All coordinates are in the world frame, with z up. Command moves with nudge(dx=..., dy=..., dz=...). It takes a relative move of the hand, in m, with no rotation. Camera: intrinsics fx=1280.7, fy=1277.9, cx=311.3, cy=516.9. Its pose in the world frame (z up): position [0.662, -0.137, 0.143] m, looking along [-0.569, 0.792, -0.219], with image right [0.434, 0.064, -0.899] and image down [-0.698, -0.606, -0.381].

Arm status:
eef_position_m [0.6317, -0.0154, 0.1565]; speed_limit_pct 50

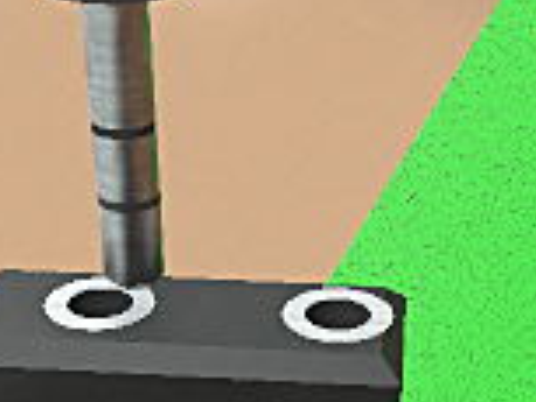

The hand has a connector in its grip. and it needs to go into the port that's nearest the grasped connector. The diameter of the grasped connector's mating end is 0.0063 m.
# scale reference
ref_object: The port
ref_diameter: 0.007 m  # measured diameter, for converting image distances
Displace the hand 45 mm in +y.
nudge(dx=0.0000, dy=0.0450, dz=0.0000)
